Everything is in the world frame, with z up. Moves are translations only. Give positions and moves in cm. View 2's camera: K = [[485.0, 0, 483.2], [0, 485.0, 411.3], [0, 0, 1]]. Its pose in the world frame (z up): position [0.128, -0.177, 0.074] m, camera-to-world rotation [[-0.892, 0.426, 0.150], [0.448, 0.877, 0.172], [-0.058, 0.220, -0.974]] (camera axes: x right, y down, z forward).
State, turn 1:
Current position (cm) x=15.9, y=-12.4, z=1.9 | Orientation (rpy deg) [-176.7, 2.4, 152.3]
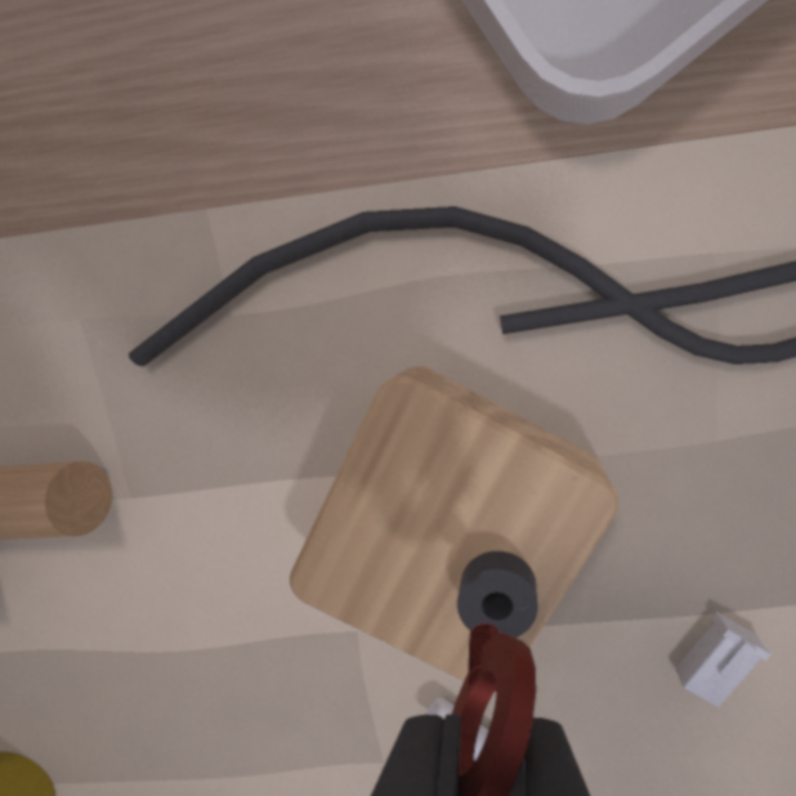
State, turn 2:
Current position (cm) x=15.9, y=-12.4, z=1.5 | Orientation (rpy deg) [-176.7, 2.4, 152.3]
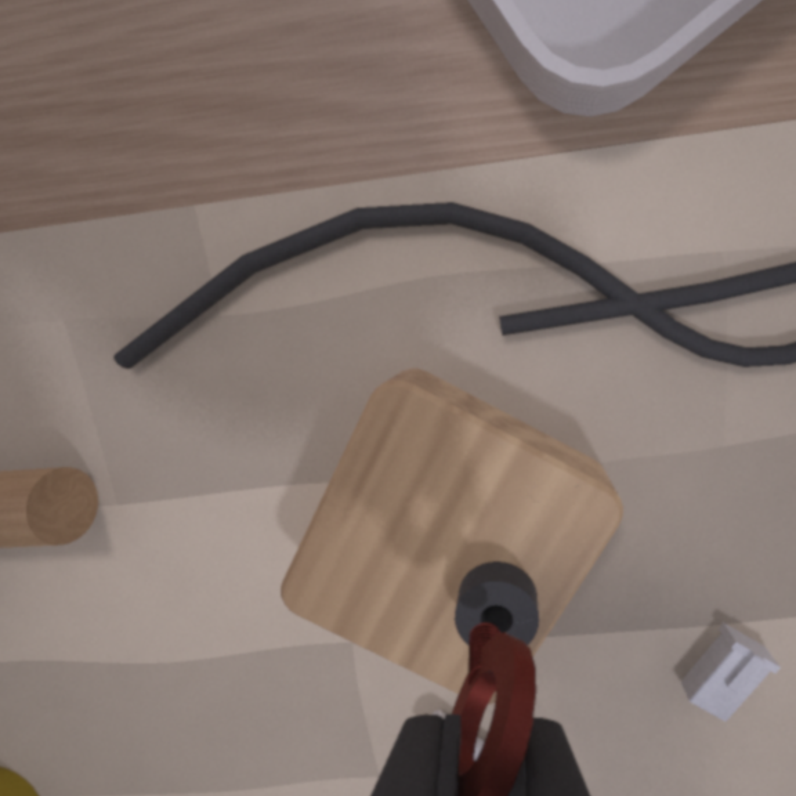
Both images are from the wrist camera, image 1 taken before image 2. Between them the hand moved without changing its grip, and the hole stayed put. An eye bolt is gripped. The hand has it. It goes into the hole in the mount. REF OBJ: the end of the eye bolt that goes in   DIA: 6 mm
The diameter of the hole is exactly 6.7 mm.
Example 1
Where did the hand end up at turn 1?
x=15.9, y=-12.4, z=1.9

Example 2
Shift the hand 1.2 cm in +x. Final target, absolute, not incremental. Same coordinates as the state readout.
x=17.1, y=-12.4, z=1.5
